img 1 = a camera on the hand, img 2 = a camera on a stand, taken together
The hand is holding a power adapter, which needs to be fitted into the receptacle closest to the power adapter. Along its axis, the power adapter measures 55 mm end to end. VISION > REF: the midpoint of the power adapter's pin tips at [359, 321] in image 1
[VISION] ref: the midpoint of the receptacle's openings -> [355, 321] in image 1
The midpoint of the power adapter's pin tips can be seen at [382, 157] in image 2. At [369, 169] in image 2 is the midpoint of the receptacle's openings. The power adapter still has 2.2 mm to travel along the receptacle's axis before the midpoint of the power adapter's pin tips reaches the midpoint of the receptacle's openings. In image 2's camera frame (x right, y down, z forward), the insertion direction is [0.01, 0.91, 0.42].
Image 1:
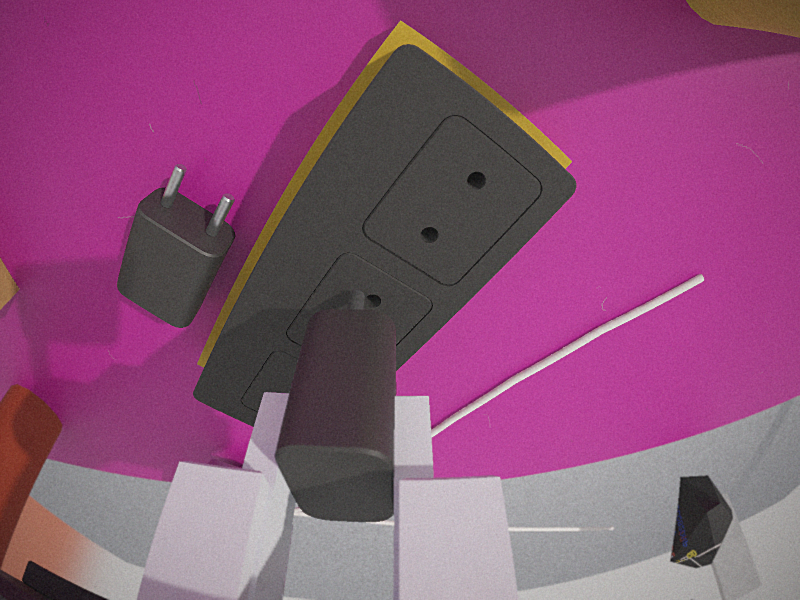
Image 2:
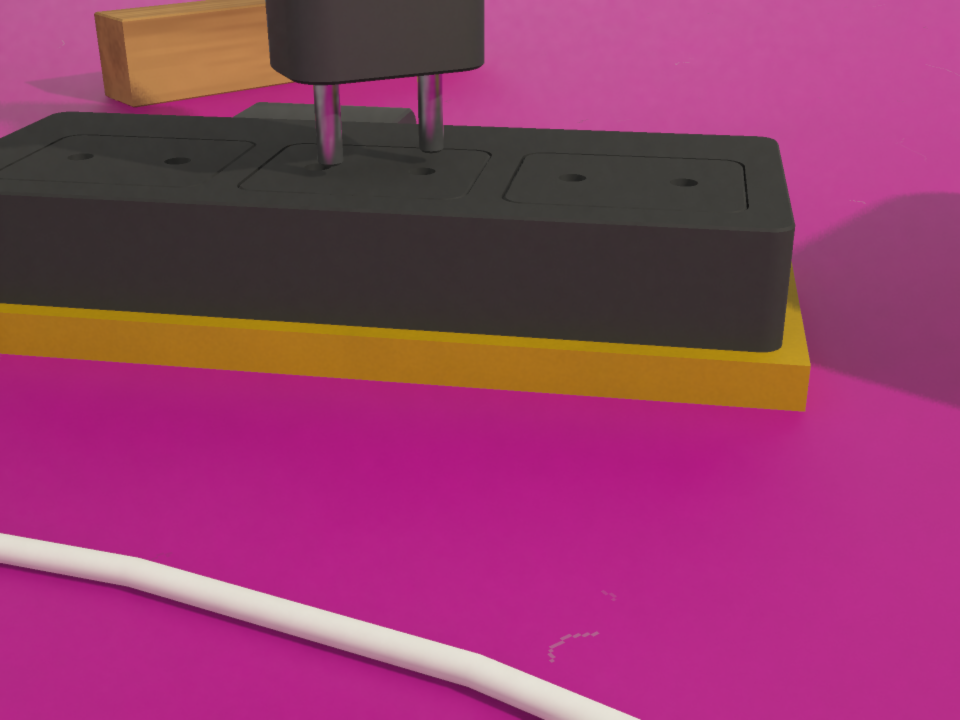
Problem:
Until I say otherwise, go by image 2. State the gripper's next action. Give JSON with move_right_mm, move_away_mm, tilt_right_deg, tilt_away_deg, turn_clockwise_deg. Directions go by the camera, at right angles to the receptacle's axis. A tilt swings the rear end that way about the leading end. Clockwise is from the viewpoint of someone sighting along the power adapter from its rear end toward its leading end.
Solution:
{"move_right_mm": -2.3, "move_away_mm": 0.6, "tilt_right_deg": 0, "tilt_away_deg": 0, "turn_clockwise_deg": 36}
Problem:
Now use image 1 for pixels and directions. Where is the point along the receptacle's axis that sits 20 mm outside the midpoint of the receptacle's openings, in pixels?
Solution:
[349, 369]
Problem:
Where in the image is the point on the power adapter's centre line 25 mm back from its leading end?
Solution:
[351, 385]
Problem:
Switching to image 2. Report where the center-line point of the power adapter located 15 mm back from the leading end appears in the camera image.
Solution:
[378, 71]
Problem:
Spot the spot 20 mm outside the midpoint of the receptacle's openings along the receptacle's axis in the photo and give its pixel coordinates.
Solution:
[364, 54]
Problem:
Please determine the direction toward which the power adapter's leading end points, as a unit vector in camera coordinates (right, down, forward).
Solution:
[0.01, 0.91, 0.42]
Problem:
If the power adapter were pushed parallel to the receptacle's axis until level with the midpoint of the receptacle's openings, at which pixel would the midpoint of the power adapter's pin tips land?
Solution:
[382, 169]
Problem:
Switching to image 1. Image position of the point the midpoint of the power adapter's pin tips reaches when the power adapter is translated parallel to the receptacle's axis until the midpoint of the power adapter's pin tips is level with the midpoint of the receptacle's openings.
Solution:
[359, 316]
